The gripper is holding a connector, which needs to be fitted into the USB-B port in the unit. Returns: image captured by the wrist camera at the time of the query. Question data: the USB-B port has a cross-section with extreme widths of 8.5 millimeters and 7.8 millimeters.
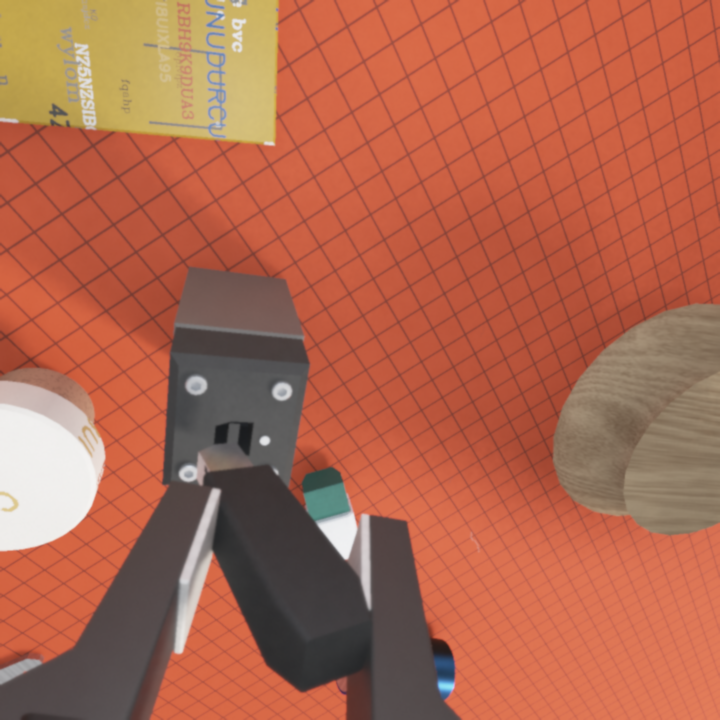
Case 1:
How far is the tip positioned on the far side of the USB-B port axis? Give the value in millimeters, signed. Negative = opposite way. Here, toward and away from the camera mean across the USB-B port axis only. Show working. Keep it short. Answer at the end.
Tip at (215, 462), USB-B port at (233, 438)
Gap along the axis ≈ 8.7 mm
Pushed straight in, it lands at (216, 437)
Its miss has a component of 1.1 px nearer to the camera
Scale that way ≈ 3.98 px/mm
Offset = 1.1 / 3.98 = 0.3 mm
Answer: -0.3
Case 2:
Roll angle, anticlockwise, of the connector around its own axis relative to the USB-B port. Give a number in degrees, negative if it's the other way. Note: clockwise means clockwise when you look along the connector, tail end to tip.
-1
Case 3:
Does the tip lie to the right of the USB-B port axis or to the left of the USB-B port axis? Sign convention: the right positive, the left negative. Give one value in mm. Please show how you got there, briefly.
Tip at (215, 462), USB-B port at (233, 438)
Gap along the axis ≈ 8.7 mm
Pushed straight in, it lands at (216, 437)
Its miss has a component of 16.2 px to the left
Scale that way ≈ 4.86 px/mm
Offset = 16.2 / 4.86 = 3.3 mm
Answer: -3.3
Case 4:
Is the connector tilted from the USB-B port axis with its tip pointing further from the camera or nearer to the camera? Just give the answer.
Further
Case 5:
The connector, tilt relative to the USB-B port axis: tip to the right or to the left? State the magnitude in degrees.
Left, 17 deg
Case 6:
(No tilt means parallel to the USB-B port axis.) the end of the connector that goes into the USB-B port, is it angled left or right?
left
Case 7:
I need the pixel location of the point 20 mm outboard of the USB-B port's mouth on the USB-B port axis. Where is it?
(233, 500)
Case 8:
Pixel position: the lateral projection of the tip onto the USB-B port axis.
(233, 462)
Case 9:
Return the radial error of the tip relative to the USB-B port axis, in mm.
3.3 mm
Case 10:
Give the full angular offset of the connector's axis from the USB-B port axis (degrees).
19 deg
